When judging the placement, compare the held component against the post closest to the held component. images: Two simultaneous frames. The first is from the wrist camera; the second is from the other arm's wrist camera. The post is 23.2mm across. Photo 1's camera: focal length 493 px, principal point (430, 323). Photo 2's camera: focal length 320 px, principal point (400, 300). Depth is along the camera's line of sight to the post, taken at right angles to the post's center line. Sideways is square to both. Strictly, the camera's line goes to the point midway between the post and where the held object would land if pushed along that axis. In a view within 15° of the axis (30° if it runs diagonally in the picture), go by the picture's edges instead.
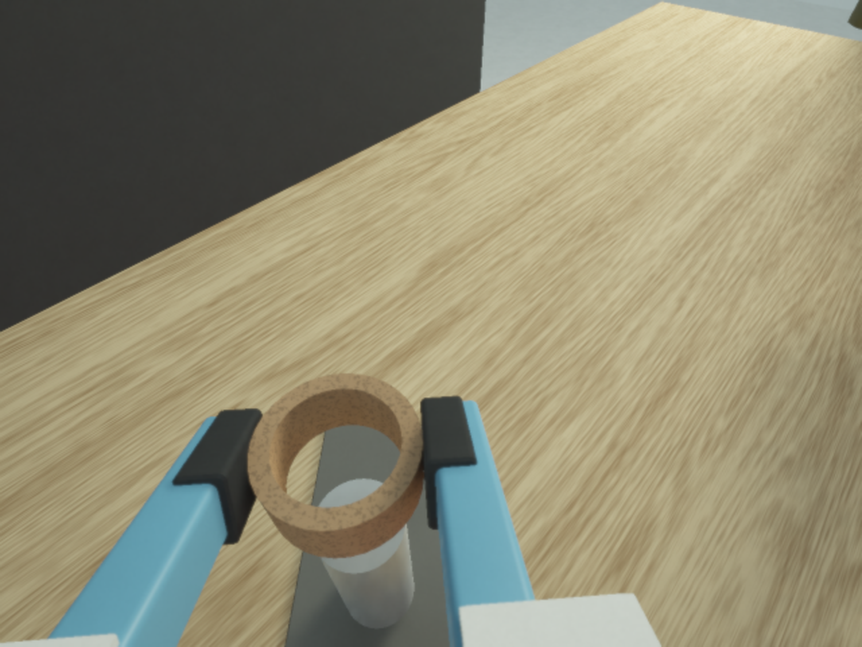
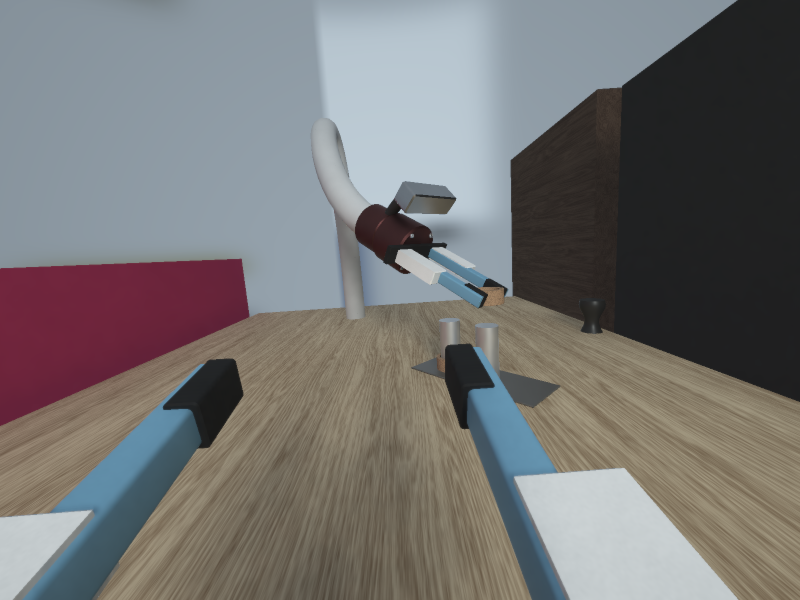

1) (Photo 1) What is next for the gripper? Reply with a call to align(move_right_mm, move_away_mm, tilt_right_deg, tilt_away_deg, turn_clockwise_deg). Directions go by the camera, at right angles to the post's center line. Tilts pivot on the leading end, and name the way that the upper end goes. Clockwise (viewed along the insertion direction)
align(-0.4, -1.0, 0, 0, 0)
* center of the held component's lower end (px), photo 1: (346, 476)
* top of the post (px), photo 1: (359, 523)
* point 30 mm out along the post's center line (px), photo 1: (341, 466)
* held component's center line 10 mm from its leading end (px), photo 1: (339, 454)
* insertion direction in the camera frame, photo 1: [0.01, 0.68, 0.73]
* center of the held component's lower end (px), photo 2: (487, 303)
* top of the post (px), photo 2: (486, 325)
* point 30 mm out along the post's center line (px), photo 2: (485, 296)
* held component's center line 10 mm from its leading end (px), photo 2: (486, 293)
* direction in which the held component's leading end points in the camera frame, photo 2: [0.07, 0.99, 0.15]
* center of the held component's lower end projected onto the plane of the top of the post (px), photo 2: (487, 325)
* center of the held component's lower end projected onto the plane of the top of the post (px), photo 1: (359, 518)
